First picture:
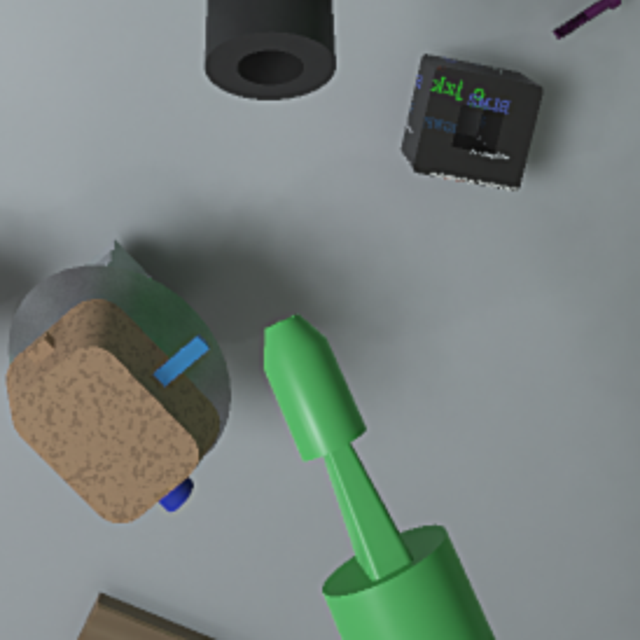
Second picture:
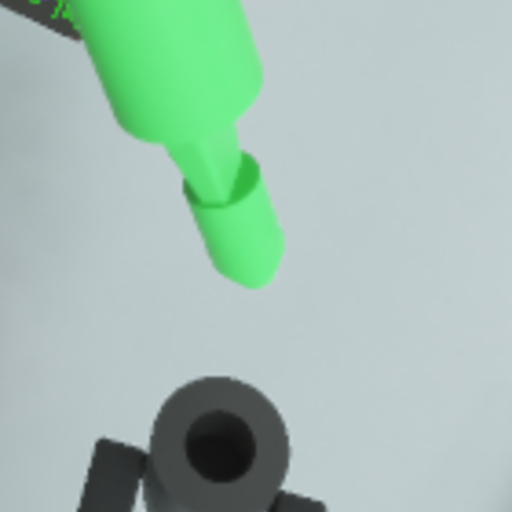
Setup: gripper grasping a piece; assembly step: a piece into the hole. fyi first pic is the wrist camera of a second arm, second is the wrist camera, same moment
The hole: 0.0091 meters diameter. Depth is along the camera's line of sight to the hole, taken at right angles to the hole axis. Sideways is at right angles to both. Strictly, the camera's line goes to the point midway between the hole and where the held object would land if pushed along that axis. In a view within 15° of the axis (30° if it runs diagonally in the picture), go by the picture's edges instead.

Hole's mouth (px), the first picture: (270, 68)
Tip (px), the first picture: (281, 321)
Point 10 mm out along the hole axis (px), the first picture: (271, 134)
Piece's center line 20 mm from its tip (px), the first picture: (349, 478)
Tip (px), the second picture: (256, 273)
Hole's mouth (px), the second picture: (220, 446)
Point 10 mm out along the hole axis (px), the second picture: (227, 426)
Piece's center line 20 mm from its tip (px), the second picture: (211, 152)
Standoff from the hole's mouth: 30.4 mm
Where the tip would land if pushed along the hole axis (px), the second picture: (231, 350)
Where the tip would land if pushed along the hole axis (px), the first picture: (278, 111)
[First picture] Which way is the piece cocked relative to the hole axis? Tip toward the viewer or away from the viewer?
Toward
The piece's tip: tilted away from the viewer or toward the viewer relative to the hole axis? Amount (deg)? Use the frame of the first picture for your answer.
Toward, 18 deg
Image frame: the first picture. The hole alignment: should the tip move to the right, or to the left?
Left
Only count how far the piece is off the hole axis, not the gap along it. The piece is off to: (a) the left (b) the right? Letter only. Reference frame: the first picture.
b
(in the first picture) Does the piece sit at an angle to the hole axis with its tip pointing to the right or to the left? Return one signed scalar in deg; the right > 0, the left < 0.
-24
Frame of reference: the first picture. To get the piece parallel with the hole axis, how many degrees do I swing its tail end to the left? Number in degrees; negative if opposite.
24
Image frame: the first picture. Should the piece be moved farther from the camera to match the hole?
No
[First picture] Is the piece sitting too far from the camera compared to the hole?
Yes
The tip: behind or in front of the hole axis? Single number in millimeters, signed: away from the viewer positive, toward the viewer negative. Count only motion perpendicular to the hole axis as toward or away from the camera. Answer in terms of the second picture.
12.2
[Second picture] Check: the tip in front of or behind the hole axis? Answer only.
Behind
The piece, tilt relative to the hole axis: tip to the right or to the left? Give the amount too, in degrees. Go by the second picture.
Right, 26 deg
